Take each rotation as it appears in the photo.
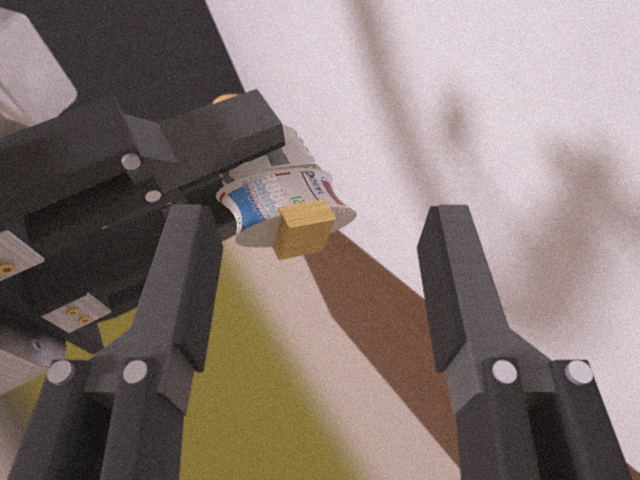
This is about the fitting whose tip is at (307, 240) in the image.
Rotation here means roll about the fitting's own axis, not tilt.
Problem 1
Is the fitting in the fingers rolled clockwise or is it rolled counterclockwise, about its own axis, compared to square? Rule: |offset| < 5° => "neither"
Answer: clockwise
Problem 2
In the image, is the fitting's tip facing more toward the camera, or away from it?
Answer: toward
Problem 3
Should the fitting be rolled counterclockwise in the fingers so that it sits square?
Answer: yes
